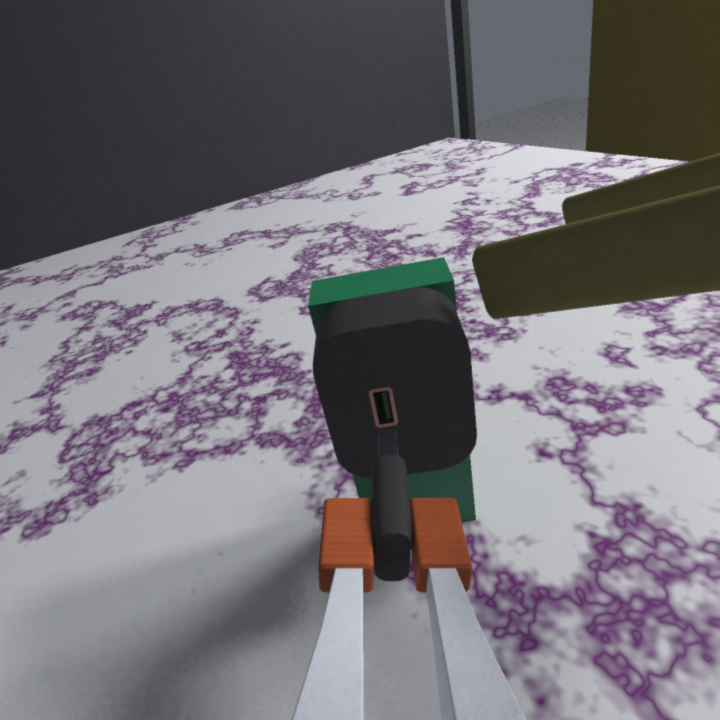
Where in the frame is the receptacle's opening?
(383, 407)
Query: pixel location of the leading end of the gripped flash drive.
(386, 448)
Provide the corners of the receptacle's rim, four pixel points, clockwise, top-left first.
(372, 392), (388, 389), (394, 422), (379, 424)
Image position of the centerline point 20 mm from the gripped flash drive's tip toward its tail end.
(389, 503)
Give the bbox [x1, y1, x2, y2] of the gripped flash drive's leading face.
[377, 428, 396, 467]
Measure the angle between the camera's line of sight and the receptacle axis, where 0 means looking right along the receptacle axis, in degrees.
38
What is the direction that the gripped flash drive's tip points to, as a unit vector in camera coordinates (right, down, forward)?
[0.01, -0.45, 0.89]
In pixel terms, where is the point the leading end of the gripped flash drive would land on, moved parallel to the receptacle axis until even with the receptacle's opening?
(382, 399)
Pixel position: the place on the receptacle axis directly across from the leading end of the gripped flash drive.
(388, 456)
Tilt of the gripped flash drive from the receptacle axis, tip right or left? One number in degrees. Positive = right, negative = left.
1
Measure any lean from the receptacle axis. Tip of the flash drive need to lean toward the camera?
Yes
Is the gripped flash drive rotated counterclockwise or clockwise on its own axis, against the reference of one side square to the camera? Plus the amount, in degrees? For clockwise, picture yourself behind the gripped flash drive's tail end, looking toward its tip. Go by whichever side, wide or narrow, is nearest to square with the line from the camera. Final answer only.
4° clockwise
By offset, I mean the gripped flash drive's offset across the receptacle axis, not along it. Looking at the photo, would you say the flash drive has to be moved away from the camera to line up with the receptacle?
Yes
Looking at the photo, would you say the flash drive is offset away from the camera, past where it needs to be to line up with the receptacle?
No
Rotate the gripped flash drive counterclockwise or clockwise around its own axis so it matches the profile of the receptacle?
counterclockwise
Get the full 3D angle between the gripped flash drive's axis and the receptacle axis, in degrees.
6
